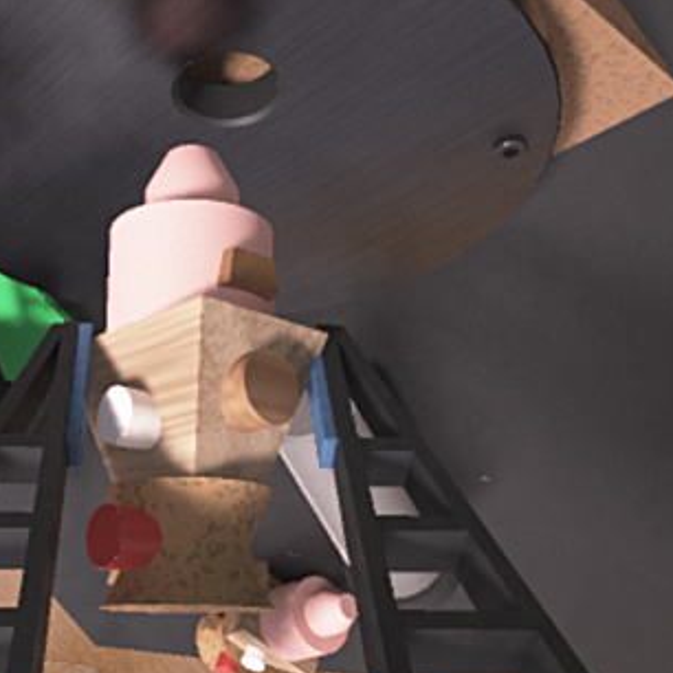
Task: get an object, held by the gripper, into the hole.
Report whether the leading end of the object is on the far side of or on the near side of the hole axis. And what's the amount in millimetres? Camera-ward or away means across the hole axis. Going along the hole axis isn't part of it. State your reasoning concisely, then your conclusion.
Leading end at (192, 158), hole at (227, 91)
Gap along the axis ≈ 9.5 mm
Pushed straight in, it lands at (192, 108)
Its miss has a component of 16.4 px to the far side
Scale that way ≈ 4.12 px/mm
Offset = 16.4 / 4.12 = 4.0 mm
=> far side, 4.0 mm

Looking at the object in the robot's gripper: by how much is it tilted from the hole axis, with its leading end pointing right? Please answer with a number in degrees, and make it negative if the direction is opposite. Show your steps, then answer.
Leading end at (192, 158)
50 mm back along its center line: (188, 484)
If it were straight, that would be at (192, 473)
The difference has a component of 5.3 px left
At about 7.51 px/mm, that's 5.3 / 7.51 = 0.7 mm
Its rear end leans asin(0.7 / 50) = 1° that way, so its leading end points right
=> 1

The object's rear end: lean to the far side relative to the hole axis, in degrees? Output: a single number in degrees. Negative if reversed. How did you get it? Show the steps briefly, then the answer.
If it were straight, the object would be seen about 54° from end-on
It's seen about 61° from end-on
Its rear end leans 61 - 54 = 7° to the far side, so its leading end points to the near side
=> 7
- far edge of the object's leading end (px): (193, 170)
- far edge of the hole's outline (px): (227, 123)
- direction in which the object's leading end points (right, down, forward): [0.01, -0.94, 0.34]
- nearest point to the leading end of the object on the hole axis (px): (228, 142)
